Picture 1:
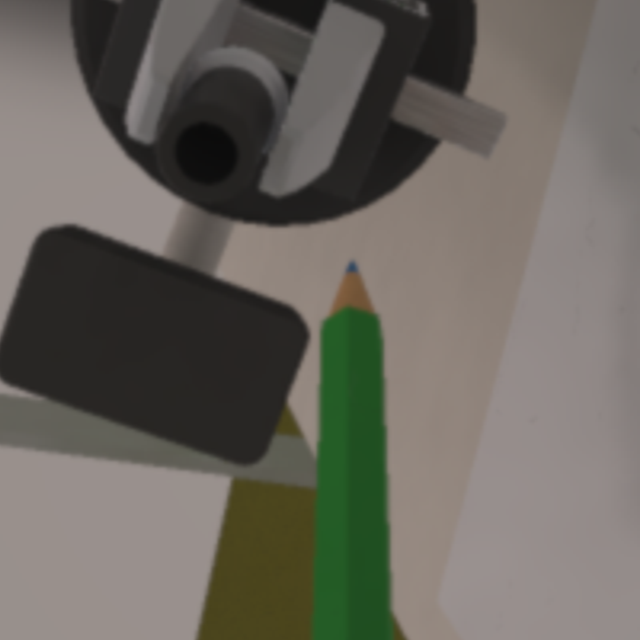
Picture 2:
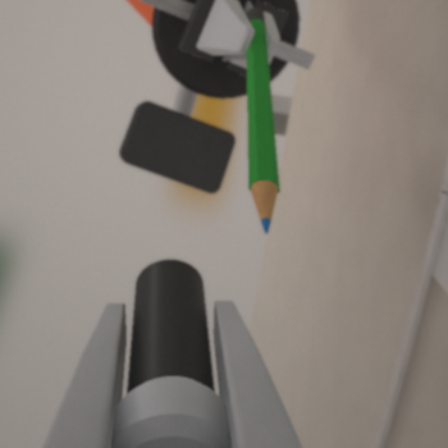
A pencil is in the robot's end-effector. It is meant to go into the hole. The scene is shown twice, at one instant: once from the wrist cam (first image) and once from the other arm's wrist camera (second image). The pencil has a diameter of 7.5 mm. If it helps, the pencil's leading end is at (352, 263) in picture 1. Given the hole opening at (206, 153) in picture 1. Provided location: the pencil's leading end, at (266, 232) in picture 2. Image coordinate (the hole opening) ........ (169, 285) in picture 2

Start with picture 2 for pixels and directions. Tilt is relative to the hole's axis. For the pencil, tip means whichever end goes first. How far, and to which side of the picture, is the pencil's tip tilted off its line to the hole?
11° to the left
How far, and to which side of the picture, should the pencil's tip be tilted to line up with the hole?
11° to the right
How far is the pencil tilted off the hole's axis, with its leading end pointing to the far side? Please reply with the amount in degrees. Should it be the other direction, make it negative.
14
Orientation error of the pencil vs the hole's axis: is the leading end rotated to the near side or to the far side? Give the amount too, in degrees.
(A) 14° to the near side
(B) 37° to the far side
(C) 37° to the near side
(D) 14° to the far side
D
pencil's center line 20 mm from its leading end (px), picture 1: (352, 378)
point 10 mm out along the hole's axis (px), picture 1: (193, 176)
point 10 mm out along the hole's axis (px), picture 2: (169, 249)
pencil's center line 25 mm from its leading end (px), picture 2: (262, 152)
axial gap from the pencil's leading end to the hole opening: 13 mm
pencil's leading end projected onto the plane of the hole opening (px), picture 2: (280, 275)
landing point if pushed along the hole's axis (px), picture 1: (355, 228)
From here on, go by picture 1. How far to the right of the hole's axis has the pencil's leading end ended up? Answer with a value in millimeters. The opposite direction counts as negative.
21
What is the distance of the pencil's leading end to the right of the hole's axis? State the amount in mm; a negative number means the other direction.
21
